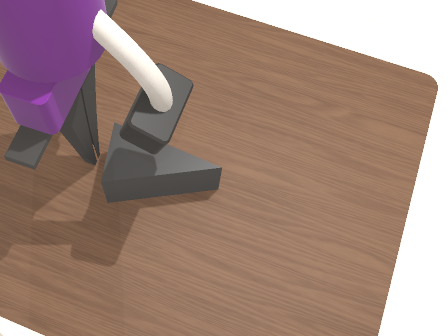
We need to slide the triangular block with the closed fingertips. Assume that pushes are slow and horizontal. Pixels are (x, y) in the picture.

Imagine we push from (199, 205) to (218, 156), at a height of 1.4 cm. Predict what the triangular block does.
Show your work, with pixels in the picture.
In the picture, it goes mostly up.
The center of mass is at (147, 168).
The push's line passes right of the center of mass.
Pushing up, right of the center of mass, turns it counterclockwise.
Answer: It slides, and turns counterclockwise by about 25° (seen from above).
